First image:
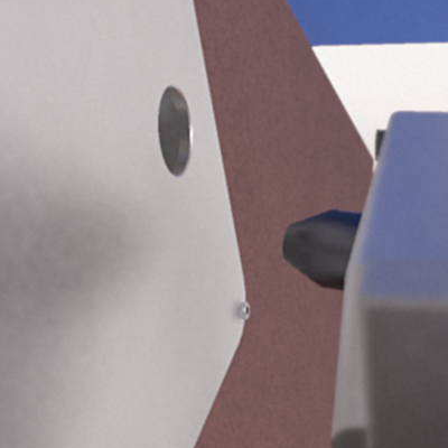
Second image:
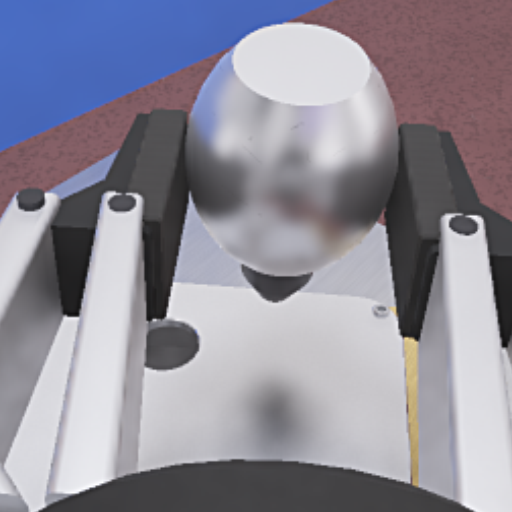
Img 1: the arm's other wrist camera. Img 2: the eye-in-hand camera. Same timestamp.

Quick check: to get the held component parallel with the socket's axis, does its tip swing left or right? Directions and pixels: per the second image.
Right
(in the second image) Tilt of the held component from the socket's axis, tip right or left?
Left
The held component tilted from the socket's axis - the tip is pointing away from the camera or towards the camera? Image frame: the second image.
Away
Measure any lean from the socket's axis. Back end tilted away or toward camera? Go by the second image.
toward
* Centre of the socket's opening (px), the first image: (176, 131)
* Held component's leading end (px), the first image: (289, 242)
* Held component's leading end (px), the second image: (274, 288)
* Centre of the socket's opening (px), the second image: (165, 343)
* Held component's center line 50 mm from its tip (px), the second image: (293, 125)
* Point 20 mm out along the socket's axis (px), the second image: (159, 283)
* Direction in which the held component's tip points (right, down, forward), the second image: [-0.04, 0.72, 0.69]
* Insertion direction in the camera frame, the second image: [0.02, 0.82, 0.57]
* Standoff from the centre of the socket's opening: 17.7 mm
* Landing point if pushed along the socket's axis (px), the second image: (273, 342)
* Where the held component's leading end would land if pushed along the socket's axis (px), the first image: (206, 242)
